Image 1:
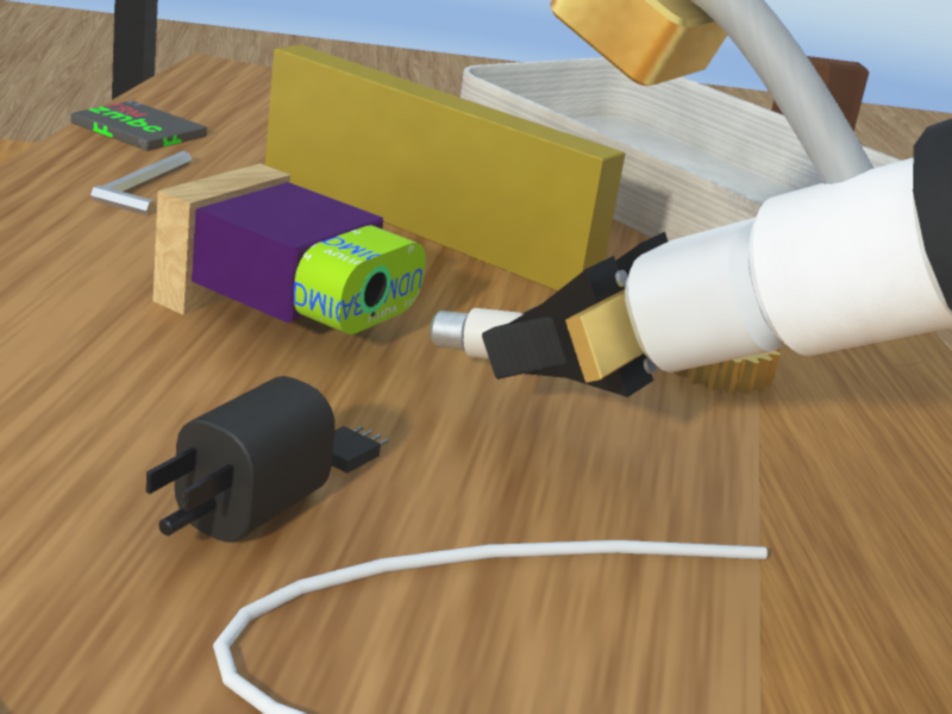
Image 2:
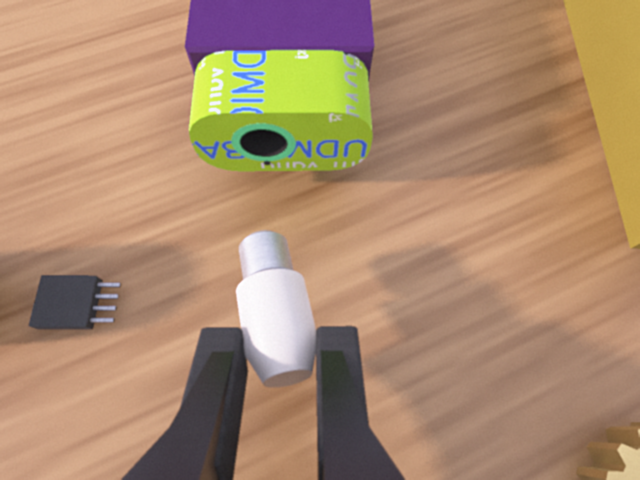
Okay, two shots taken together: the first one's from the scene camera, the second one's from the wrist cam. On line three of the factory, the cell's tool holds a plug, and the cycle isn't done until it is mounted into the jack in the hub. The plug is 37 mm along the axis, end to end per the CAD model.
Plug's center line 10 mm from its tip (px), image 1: (462, 331)
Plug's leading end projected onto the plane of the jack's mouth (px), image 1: (373, 303)
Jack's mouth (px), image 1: (375, 289)
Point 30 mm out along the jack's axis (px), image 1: (445, 318)

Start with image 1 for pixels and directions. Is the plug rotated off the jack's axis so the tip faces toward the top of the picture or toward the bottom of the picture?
Down

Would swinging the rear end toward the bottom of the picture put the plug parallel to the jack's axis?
Yes

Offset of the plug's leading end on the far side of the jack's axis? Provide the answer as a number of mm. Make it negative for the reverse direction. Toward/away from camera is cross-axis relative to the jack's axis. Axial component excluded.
2

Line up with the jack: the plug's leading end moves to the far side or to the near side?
Near side
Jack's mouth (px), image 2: (263, 143)
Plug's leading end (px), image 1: (434, 328)
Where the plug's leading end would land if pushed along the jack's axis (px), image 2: (264, 154)
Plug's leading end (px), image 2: (262, 240)
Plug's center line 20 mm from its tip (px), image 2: (275, 309)

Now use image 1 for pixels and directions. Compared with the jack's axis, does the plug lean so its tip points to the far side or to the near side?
Near side

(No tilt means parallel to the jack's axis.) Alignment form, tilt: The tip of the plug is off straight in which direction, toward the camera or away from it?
The tip is off straight by 5.4° toward the camera.

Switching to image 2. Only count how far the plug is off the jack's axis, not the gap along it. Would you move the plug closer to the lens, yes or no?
Yes

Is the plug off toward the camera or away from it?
away
